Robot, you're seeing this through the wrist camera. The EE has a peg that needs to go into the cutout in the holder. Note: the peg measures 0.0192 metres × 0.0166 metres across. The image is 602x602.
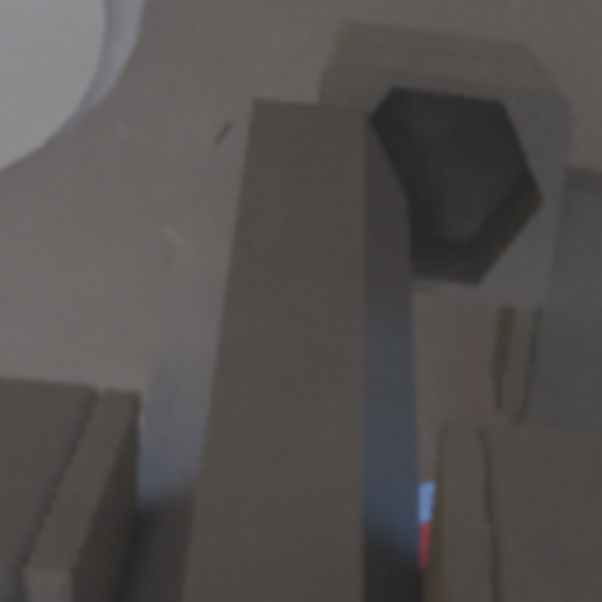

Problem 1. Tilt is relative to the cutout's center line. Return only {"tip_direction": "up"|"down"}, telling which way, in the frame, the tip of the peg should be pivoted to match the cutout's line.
{"tip_direction": "down"}
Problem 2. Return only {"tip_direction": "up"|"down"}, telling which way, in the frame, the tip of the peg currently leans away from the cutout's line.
{"tip_direction": "up"}
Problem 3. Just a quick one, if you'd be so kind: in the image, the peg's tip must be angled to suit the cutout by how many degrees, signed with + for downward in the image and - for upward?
+15.2°
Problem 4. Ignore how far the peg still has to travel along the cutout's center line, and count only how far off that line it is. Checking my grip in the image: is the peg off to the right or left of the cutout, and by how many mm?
Left, 12.1 mm
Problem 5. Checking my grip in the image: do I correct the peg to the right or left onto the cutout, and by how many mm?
Right, 12.1 mm
